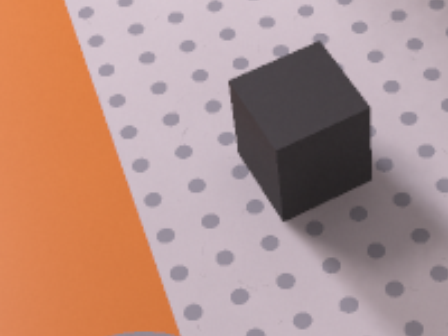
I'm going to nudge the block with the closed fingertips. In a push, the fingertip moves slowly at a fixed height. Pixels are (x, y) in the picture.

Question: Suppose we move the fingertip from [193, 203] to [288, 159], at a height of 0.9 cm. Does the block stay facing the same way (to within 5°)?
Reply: Yes
